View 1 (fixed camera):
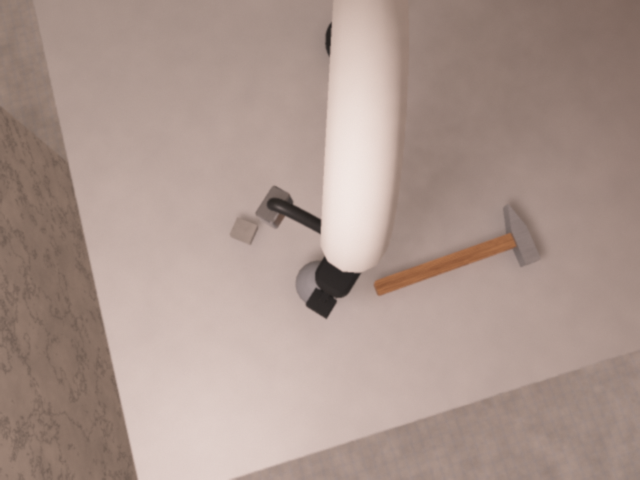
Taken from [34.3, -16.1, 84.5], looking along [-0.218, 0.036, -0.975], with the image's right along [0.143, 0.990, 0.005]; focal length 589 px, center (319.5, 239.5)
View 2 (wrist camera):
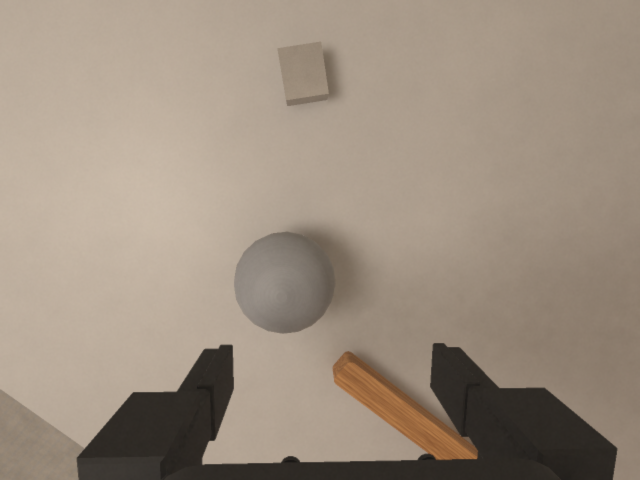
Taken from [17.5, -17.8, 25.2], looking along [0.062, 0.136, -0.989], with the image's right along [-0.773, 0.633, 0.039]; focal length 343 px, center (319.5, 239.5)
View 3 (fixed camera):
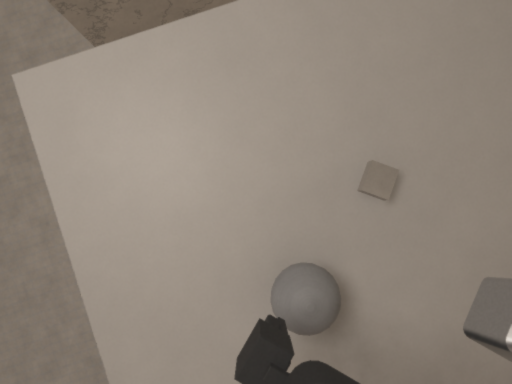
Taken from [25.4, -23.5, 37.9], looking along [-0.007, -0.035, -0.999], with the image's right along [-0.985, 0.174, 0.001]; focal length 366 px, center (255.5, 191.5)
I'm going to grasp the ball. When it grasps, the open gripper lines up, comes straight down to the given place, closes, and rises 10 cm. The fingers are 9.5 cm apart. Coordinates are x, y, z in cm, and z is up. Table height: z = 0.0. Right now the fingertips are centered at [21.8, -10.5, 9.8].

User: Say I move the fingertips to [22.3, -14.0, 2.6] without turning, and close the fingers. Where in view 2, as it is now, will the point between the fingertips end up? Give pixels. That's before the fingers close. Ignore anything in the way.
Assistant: [286, 279]

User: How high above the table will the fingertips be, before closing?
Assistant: 2.6 cm

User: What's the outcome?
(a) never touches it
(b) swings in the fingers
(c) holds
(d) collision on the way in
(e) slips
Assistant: c
